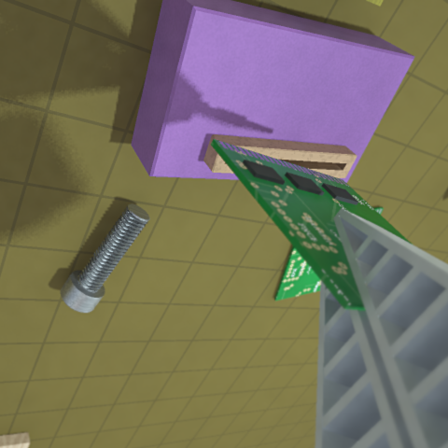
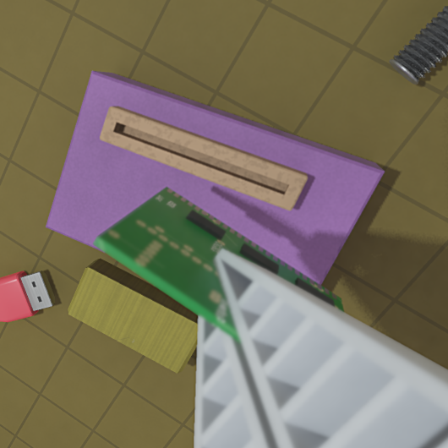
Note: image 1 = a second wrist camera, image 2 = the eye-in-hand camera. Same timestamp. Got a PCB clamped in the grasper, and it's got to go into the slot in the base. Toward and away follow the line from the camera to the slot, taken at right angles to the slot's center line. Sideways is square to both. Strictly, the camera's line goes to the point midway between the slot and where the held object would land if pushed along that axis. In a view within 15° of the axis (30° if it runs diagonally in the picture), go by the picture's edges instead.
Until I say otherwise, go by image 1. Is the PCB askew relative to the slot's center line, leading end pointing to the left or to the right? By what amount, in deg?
0 degrees
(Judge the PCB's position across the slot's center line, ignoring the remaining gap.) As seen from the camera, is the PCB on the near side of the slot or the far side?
near
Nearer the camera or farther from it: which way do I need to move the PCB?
Farther from it.
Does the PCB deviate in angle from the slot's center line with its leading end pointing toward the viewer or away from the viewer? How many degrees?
0 degrees
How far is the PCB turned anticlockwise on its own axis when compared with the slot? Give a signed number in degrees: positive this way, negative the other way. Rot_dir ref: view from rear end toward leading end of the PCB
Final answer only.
-11
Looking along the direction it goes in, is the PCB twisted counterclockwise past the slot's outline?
No.
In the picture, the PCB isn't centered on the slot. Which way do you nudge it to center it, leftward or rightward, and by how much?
Rightward, 1.3 mm
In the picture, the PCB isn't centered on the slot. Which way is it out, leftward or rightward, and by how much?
Leftward, 1.3 mm
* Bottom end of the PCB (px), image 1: (283, 163)
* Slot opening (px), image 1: (289, 163)
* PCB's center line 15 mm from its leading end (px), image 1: (313, 194)
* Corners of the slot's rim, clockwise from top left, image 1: (227, 155), (346, 163), (343, 170), (224, 164)
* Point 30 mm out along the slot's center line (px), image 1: (341, 216)
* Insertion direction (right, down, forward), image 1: [-0.38, -0.64, 0.66]
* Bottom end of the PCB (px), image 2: (249, 243)
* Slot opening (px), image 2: (197, 157)
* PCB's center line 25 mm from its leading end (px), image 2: (240, 271)
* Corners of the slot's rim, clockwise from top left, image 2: (116, 121), (289, 184), (284, 195), (113, 131)
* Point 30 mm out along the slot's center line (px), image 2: (177, 170)
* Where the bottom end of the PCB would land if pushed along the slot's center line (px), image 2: (255, 225)
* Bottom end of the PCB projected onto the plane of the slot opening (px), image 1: (247, 126)
